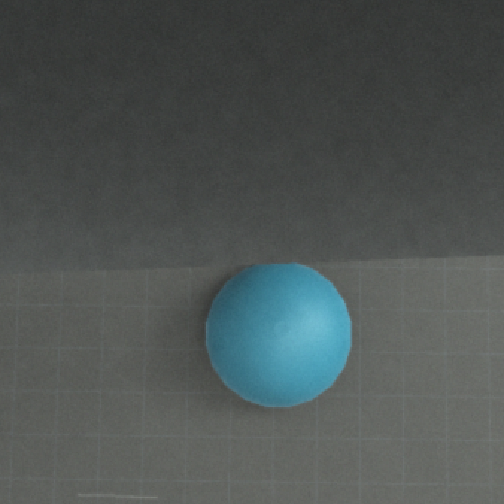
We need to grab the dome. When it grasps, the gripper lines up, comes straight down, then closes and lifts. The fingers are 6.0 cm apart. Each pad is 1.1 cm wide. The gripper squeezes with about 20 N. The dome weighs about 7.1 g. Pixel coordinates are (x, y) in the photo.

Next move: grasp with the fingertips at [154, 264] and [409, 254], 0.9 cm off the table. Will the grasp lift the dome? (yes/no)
no
